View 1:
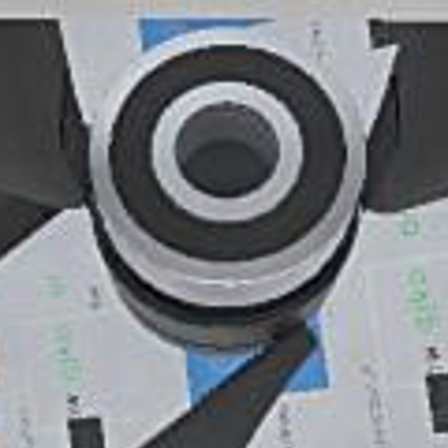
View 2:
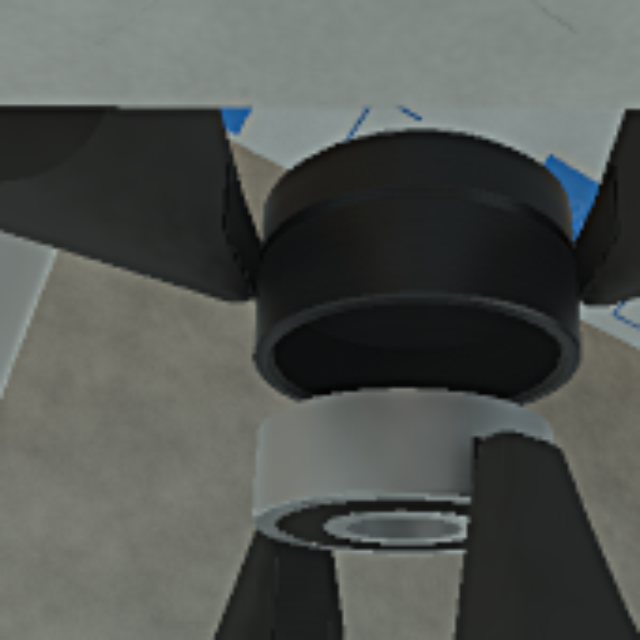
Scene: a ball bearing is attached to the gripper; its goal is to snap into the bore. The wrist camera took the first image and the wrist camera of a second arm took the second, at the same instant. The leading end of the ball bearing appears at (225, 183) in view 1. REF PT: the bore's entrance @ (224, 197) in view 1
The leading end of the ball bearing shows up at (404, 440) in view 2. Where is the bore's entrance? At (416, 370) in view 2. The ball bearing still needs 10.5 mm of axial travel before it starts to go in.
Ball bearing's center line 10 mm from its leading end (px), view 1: (226, 155)
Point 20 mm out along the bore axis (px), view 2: (416, 514)
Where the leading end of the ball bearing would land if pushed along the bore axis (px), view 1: (224, 209)
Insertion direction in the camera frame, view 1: [0.03, 0.26, 0.97]

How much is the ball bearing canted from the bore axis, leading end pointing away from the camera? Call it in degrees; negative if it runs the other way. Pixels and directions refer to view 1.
0

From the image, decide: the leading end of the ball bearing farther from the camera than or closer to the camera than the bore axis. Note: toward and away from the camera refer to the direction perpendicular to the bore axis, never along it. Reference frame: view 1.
Closer
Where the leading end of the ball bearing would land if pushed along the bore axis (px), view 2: (404, 366)
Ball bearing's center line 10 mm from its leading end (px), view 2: (404, 515)
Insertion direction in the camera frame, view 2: [0.01, -0.94, 0.33]
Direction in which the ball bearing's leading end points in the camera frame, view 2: [0.01, -0.94, 0.33]
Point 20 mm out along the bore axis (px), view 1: (227, 142)

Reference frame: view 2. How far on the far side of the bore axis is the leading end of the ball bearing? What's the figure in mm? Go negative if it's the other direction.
-1
